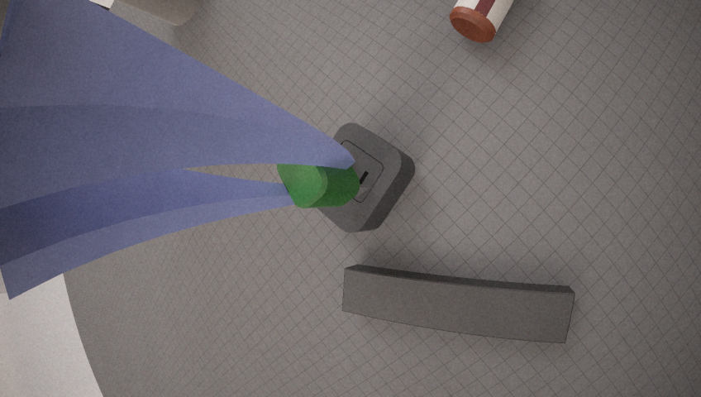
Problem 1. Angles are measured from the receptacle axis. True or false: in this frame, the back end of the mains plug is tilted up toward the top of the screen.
False
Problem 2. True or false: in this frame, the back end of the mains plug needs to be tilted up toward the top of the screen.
True
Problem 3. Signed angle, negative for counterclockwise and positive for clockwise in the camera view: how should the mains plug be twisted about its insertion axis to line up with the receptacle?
-21°
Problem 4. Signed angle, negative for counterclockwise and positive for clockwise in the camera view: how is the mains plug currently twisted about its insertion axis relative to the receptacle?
21°
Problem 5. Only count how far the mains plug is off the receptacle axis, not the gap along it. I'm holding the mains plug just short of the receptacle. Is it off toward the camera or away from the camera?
It's off toward the camera.
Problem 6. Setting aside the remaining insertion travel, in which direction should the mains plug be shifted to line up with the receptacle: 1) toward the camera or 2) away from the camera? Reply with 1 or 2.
2
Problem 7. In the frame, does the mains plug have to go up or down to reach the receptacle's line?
It has to go up in the frame.
